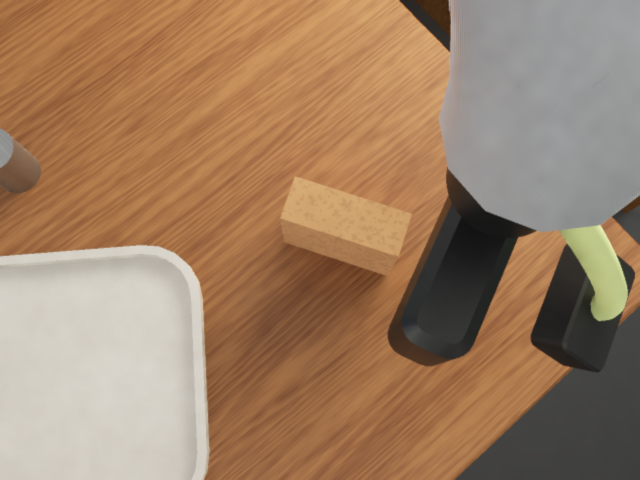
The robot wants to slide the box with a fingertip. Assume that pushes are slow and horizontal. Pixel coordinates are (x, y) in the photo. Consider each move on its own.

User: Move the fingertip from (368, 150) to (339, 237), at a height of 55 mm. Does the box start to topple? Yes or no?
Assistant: Yes

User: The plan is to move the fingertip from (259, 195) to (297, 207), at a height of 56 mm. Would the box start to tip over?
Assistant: No

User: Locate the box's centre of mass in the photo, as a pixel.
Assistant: (343, 228)

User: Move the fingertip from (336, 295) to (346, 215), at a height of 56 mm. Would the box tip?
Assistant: Yes
